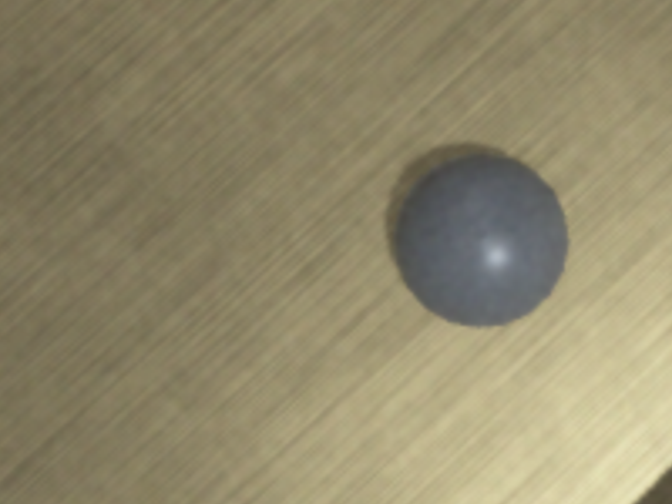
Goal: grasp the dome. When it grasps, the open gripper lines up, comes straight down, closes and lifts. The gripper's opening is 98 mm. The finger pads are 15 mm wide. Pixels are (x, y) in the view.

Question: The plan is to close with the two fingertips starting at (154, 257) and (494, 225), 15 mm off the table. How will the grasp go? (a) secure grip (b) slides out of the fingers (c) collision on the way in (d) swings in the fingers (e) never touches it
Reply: c
